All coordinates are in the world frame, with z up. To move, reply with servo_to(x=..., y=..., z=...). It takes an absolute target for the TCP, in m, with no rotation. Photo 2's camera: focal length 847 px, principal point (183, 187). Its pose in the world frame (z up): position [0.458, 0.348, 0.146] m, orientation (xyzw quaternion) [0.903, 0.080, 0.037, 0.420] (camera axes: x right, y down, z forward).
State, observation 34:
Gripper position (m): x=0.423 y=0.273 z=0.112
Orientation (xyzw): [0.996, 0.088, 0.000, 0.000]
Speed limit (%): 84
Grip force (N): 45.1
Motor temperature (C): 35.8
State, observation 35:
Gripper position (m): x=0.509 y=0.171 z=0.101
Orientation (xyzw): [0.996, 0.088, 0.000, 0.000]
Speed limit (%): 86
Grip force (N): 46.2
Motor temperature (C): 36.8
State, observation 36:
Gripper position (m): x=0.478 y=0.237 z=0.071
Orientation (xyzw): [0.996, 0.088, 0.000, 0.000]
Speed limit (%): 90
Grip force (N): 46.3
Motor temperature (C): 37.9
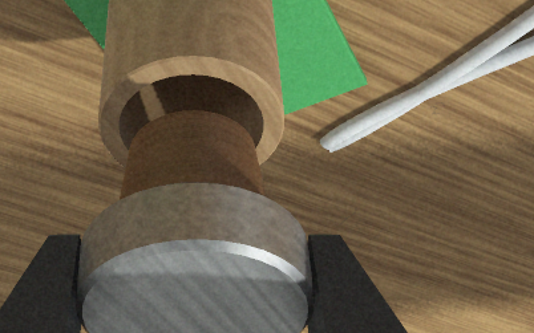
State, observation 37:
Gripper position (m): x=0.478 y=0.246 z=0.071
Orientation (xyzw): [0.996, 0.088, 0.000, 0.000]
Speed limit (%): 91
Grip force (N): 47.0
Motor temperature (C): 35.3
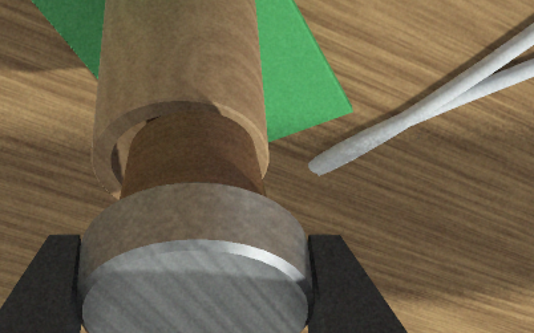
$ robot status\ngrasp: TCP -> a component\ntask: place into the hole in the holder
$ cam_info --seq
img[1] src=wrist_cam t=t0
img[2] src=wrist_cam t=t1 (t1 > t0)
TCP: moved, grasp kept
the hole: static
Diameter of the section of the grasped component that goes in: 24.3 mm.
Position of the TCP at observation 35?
x=0.509 y=0.171 z=0.101
